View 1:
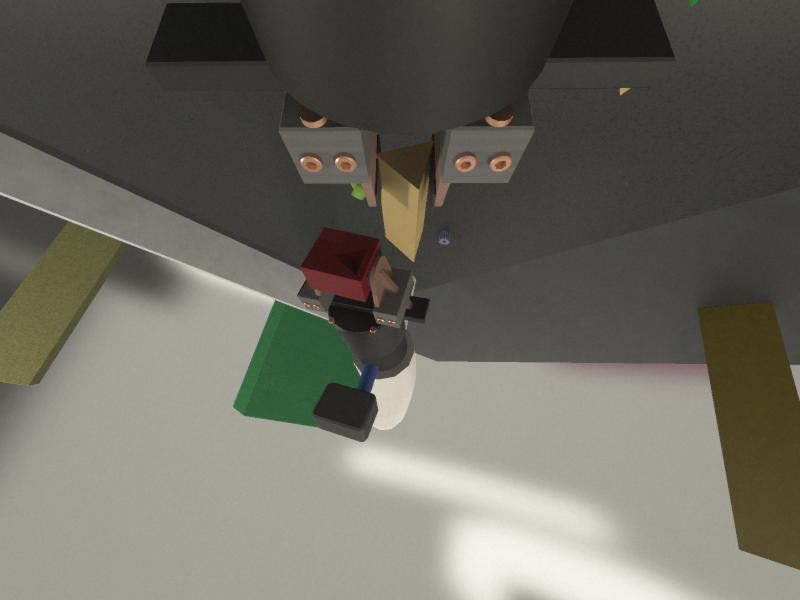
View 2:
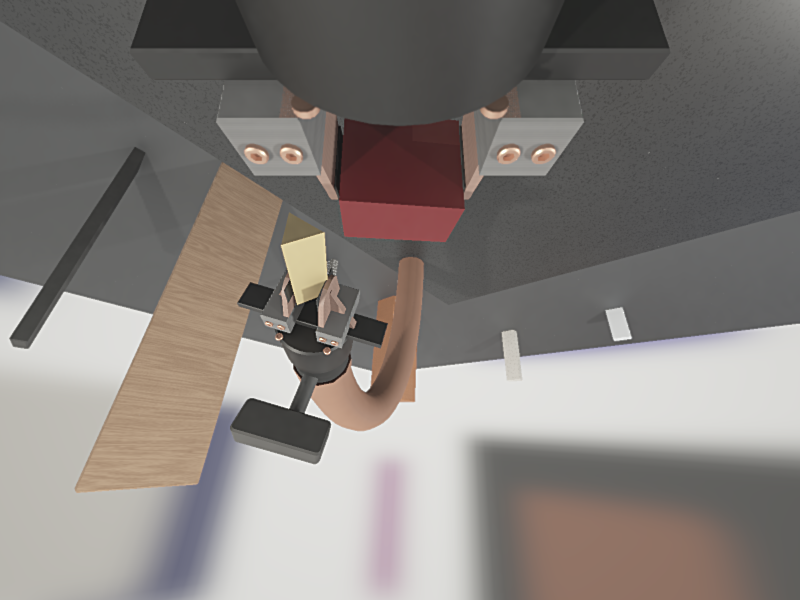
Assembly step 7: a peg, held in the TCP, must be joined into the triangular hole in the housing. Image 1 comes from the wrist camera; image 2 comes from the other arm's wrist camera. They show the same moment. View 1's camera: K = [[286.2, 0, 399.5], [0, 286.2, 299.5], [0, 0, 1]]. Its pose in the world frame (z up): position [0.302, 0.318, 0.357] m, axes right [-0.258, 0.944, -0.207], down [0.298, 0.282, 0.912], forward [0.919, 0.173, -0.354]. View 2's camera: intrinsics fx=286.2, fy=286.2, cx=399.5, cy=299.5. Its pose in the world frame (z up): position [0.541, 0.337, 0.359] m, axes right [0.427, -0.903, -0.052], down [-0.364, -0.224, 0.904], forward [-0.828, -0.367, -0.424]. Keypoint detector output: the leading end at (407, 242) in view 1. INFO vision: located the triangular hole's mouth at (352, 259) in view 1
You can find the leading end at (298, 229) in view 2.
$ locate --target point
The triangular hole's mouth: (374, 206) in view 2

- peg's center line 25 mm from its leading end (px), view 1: (408, 214)
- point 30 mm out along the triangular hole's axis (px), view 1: (343, 221)
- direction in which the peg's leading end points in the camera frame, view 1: [0.02, 0.28, 0.96]
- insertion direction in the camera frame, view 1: [0.01, 0.52, 0.86]
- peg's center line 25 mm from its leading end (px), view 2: (304, 262)
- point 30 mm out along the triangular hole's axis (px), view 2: (372, 241)
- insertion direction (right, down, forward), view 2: [0.12, -0.26, -0.96]
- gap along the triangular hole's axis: 23.8 mm
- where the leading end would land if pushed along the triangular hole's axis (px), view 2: (284, 198)
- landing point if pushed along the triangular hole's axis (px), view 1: (407, 270)
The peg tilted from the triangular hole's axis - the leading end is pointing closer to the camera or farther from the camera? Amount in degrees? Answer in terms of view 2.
13 degrees farther
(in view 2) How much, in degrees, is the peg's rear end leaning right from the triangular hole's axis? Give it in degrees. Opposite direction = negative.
-7
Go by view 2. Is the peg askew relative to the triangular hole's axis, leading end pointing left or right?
right
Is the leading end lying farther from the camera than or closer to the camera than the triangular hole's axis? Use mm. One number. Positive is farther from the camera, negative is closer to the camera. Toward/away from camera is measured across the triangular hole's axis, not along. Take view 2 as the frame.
8.7
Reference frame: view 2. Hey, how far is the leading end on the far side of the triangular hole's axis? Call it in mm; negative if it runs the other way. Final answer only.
8.7
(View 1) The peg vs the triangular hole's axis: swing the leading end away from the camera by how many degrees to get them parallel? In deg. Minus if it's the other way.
-15
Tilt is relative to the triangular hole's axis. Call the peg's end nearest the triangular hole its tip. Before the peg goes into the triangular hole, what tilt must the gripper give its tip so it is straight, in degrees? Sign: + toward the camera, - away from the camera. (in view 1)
+15°
